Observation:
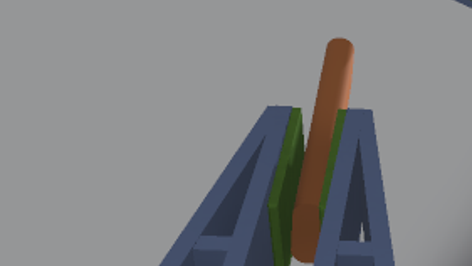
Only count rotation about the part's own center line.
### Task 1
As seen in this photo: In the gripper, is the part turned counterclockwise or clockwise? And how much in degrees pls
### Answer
clockwise, 6 deg
